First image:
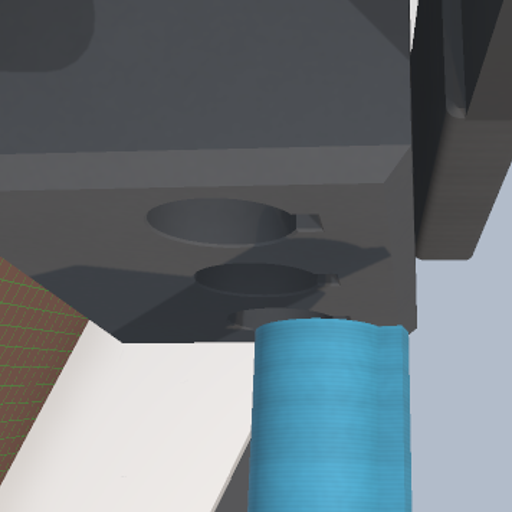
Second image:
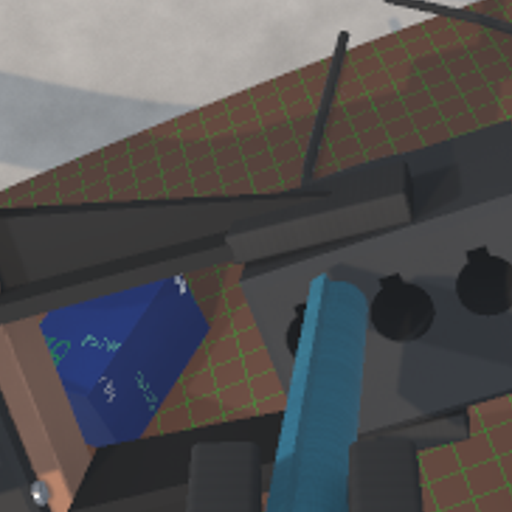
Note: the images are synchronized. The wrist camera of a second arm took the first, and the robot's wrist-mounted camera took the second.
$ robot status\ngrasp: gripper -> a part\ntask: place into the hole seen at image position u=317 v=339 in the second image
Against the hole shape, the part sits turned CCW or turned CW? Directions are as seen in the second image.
CCW
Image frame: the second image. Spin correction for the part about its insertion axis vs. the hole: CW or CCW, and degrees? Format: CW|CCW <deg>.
CW 10
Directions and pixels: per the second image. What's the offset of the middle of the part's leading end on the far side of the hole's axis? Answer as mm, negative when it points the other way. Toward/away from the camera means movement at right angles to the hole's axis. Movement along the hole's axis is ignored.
-9
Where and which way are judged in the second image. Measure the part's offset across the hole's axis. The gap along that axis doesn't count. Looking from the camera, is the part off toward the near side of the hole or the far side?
Near side
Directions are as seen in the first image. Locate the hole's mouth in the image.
[222, 224]
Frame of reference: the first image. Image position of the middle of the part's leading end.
[320, 333]
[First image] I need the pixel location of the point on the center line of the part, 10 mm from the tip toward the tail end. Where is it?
[318, 464]
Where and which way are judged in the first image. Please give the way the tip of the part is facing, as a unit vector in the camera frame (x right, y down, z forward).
[0.01, -0.92, 0.39]
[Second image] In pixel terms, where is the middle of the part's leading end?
[338, 308]
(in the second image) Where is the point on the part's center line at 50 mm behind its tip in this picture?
[320, 438]
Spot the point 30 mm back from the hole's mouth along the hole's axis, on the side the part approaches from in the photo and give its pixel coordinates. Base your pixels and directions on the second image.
[305, 411]
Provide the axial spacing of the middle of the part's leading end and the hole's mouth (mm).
7 mm
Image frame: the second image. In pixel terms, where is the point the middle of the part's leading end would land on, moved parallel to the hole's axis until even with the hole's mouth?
[340, 294]
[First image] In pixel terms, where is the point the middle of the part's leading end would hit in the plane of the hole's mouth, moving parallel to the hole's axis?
[322, 249]
